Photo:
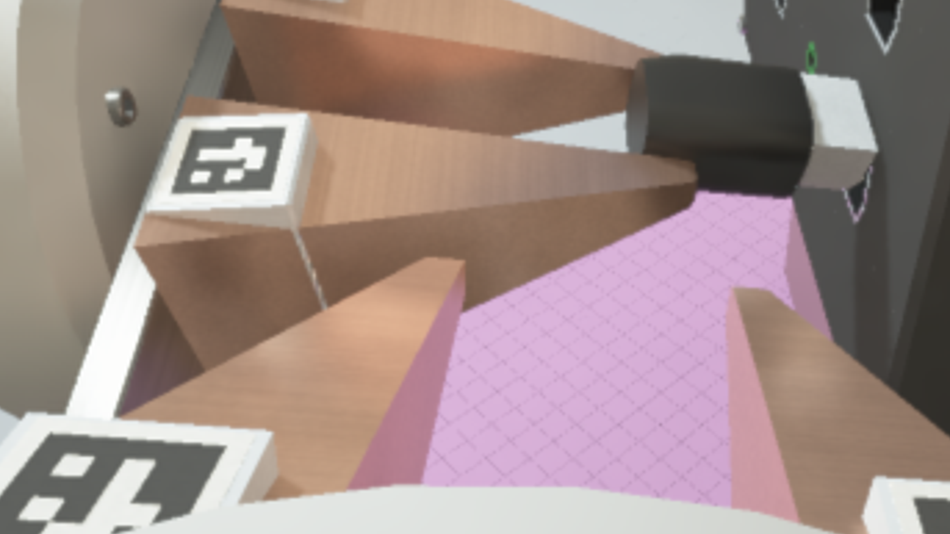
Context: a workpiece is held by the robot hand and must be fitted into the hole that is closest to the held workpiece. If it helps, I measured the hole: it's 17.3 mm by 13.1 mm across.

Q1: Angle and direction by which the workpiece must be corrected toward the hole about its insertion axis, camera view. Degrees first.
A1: 10.8° counterclockwise
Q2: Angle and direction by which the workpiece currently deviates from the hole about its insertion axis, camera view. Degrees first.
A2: 10.8° clockwise
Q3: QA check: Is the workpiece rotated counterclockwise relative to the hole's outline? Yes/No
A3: No
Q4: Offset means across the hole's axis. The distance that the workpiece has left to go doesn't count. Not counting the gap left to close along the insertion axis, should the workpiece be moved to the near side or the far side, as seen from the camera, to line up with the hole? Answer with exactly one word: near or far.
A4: far
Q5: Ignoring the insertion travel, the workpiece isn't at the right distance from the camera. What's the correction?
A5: Move it farther from the camera.
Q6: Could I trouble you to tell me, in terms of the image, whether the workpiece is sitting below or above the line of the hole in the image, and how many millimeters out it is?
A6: Above, 5 mm
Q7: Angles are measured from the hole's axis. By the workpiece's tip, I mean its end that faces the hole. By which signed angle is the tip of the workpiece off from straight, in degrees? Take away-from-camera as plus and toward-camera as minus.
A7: +8.9°
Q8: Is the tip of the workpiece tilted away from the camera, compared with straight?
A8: Yes
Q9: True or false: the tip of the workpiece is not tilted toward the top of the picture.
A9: True
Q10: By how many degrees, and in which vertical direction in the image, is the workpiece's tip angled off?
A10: 7.6° down
